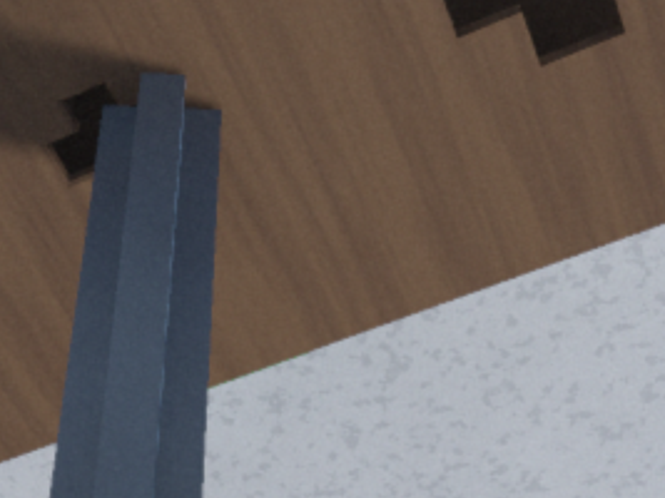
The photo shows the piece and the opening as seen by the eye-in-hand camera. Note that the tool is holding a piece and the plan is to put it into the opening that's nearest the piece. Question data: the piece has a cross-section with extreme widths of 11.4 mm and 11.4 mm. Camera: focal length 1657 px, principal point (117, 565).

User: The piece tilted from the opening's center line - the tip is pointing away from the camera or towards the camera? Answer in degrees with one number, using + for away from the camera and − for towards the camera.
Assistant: -1.2
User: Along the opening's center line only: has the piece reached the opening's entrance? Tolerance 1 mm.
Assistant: Yes
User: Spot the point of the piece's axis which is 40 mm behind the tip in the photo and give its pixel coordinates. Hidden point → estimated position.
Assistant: (136, 399)
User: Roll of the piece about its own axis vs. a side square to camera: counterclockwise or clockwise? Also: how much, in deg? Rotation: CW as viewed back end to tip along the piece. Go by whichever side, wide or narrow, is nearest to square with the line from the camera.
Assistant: Counterclockwise, 3.6°
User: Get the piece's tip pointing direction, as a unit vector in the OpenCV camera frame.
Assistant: [0.07, -0.73, 0.68]
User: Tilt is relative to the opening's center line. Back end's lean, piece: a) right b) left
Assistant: b
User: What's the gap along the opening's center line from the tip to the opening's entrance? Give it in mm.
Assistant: 0.4 mm
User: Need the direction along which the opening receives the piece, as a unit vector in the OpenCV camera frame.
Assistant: [0.03, -0.72, 0.70]
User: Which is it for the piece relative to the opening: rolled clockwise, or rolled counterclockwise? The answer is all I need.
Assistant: Clockwise
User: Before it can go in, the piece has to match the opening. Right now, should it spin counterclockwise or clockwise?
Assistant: counterclockwise
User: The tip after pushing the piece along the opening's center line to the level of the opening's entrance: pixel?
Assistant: (162, 124)
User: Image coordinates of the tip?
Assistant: (162, 126)
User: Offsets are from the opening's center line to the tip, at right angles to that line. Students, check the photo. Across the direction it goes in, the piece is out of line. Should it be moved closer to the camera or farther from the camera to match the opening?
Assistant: Farther
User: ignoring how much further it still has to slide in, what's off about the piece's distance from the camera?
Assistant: it's too close
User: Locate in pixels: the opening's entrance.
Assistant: (110, 143)
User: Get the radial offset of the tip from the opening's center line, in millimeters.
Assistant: 5.4 mm
